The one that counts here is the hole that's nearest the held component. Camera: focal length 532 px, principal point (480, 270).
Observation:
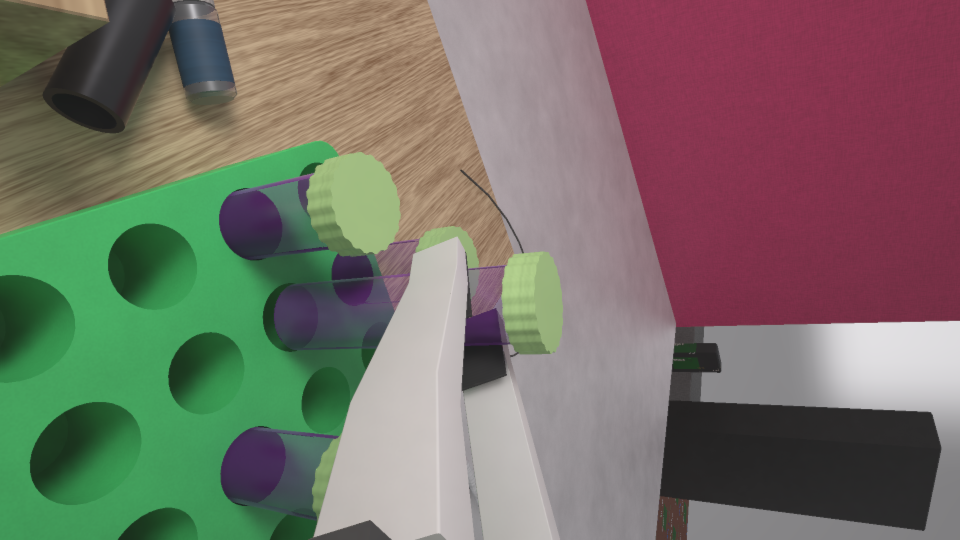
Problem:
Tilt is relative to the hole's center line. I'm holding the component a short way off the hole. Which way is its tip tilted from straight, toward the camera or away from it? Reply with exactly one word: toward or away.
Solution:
toward
